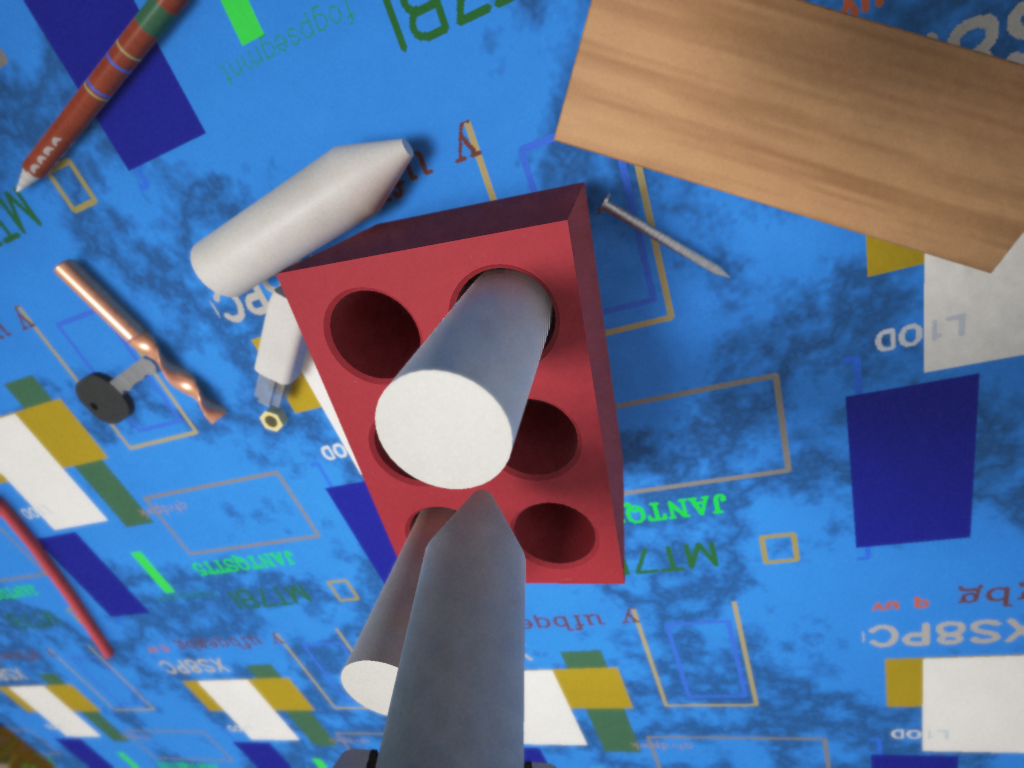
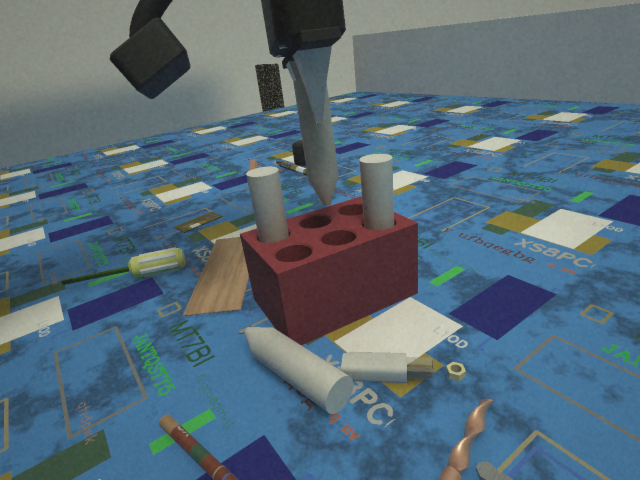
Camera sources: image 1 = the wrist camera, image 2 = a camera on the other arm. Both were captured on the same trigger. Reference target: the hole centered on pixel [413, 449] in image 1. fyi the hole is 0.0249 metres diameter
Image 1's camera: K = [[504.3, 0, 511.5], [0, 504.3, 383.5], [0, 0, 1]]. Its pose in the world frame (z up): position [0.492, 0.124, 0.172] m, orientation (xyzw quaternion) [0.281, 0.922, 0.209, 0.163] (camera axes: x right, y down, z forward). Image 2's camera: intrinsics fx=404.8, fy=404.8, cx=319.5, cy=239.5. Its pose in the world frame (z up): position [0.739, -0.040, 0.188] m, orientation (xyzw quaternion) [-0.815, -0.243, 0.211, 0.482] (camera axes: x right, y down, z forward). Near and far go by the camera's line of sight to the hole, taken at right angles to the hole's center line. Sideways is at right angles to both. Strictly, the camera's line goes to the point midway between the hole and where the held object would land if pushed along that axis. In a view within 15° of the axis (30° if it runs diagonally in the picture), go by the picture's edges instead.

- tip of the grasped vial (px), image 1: (482, 497)
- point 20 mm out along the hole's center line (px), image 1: (385, 495)
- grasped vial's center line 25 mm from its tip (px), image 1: (472, 579)
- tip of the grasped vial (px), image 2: (327, 204)
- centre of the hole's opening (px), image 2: (338, 236)
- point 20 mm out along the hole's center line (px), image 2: (335, 210)
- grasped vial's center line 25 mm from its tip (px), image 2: (322, 171)
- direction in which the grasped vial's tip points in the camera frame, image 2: [0.14, 0.94, 0.30]
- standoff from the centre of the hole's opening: 15 mm
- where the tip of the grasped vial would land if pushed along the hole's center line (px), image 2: (329, 223)
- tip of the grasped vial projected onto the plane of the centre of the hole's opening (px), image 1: (495, 461)
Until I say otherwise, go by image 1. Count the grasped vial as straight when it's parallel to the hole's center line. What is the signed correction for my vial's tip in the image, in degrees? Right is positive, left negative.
8°
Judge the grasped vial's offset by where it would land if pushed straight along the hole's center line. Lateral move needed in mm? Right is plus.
-23 mm
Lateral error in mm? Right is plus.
23 mm
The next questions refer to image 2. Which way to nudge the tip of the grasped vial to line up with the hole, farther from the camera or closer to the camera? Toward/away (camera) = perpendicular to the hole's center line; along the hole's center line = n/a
closer
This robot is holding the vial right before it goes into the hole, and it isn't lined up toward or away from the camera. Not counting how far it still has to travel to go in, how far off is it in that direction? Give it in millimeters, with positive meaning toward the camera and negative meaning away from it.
-24 mm
